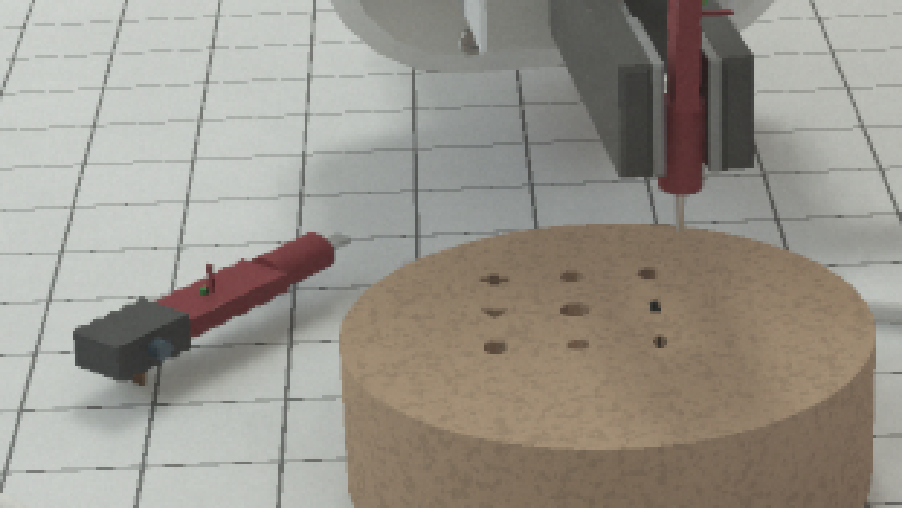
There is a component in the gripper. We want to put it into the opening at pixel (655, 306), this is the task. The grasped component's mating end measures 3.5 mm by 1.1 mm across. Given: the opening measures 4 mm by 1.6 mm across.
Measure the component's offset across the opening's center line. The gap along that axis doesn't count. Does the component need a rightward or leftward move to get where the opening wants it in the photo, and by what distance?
Leftward, 3.5 mm
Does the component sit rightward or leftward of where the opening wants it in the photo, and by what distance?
Rightward, 3.5 mm
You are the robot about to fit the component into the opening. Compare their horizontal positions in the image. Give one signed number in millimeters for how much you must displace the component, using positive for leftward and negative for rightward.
+3.5 mm
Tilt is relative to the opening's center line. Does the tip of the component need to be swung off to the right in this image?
Yes.
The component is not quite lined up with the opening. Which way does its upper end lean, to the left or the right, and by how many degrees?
To the right, 2°
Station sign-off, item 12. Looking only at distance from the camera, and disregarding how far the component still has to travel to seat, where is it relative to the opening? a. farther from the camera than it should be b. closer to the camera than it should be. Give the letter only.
b
